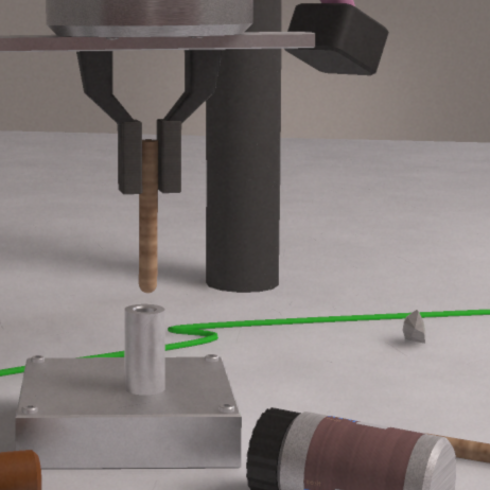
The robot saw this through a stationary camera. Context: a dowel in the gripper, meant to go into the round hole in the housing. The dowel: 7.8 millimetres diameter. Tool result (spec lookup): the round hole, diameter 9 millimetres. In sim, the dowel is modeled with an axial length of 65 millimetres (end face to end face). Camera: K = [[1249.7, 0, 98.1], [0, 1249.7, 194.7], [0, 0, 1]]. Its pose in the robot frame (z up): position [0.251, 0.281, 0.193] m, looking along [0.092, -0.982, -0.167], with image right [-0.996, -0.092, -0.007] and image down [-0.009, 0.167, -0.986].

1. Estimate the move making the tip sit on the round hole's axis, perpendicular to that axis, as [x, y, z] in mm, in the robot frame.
[1.3, 0.9, 0.0]
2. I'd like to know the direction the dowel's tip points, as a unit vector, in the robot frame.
[0.01, -0.04, -1.00]
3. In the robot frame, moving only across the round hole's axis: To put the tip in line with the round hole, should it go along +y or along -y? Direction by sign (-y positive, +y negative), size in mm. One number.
-0.9
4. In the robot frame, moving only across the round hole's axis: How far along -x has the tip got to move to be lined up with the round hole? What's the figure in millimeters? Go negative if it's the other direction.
-1.3
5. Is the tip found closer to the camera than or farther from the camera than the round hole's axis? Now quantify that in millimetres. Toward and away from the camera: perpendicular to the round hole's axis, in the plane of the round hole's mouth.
0.9 mm farther
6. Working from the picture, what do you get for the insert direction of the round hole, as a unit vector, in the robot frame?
[0.00, 0.00, -1.00]
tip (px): (147, 292)
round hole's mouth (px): (144, 309)
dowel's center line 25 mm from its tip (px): (148, 234)
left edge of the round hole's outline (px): (134, 309)
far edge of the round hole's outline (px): (144, 306)
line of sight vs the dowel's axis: 74°
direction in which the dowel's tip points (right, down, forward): [0.00, 0.98, 0.20]
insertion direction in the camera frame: [0.01, 0.99, 0.17]
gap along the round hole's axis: 6.9 mm
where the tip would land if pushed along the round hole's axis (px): (147, 308)
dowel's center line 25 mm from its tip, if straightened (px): (147, 234)
